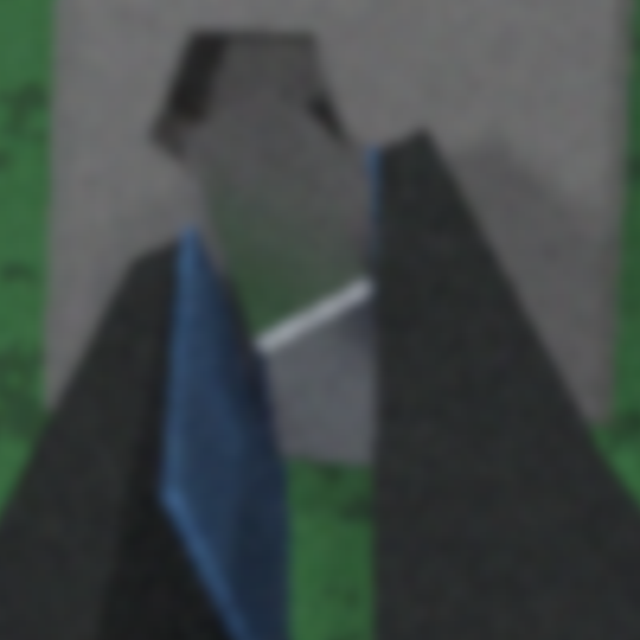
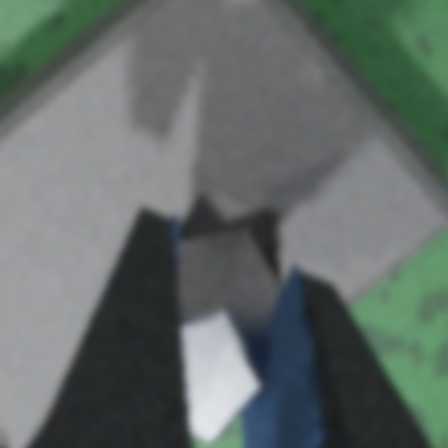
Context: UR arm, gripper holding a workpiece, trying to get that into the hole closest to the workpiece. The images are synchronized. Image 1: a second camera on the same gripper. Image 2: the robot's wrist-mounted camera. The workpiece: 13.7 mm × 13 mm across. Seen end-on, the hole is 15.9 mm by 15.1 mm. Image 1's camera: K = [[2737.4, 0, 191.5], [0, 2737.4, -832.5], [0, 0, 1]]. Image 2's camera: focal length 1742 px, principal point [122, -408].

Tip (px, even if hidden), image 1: [259, 167]
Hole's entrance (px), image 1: [249, 116]
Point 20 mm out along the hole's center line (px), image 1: [256, 230]
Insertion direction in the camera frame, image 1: [-0.01, -0.08, 1.00]
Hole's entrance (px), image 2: [226, 253]
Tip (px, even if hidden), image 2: [224, 281]
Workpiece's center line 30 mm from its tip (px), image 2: [198, 368]
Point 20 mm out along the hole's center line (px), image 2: [227, 325]
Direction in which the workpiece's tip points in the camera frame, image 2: [0.15, 0.08, 0.99]
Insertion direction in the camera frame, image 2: [0.06, -0.04, 1.00]
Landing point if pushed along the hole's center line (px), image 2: [223, 249]
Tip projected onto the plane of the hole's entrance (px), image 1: [256, 116]

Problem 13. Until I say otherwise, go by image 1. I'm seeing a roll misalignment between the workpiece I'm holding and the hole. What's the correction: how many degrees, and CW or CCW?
27° CW

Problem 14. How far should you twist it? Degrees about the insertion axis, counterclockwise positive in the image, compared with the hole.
-27

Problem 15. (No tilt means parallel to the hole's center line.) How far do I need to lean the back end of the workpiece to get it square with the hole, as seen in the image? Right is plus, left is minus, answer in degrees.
-9°

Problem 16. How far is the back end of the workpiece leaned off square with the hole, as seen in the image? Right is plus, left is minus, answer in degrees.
9°

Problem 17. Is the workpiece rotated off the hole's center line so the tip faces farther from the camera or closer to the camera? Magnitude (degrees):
Closer, 1 deg

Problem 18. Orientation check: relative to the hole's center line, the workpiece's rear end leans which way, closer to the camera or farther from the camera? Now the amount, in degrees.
Farther, 1 deg

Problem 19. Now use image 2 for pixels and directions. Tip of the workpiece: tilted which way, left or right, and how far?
5° to the right

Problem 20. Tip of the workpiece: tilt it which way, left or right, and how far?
5° to the left
